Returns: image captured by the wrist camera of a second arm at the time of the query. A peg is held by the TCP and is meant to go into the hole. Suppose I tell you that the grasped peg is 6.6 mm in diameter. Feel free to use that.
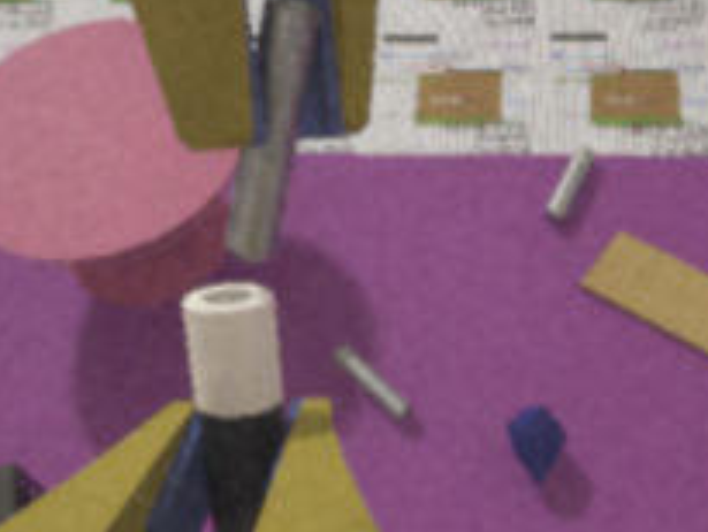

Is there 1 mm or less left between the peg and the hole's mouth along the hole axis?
no
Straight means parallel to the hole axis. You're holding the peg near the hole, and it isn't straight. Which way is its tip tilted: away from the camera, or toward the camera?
away
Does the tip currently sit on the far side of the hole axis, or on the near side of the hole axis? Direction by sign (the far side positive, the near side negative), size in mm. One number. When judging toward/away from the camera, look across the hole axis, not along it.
2.3
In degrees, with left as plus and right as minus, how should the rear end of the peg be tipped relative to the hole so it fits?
+14.2°
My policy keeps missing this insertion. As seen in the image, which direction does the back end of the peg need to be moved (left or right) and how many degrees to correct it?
Left, 14.2 degrees
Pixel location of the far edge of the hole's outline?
x=227, y=288
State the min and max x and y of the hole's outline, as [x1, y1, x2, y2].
[200, 288, 255, 304]
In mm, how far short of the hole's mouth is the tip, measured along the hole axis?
4.4 mm
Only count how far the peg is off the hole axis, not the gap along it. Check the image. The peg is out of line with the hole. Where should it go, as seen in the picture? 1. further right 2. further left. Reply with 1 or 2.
2
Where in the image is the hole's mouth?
x=228, y=296
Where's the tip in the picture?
x=250, y=255
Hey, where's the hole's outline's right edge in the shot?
x=255, y=294
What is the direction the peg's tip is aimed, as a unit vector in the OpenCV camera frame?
[-0.24, 0.87, 0.43]
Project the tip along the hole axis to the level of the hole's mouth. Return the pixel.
x=253, y=289
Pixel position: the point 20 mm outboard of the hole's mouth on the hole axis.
x=210, y=129
